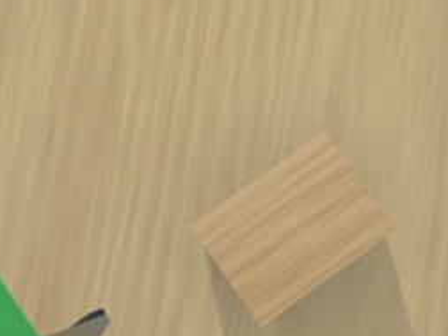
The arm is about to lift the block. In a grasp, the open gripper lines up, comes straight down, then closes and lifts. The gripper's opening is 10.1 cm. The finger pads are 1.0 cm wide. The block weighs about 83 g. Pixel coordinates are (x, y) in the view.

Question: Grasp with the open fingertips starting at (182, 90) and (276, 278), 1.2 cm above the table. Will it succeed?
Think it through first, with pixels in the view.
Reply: Way in: a finger hits the block at (269, 289).
Answer: No
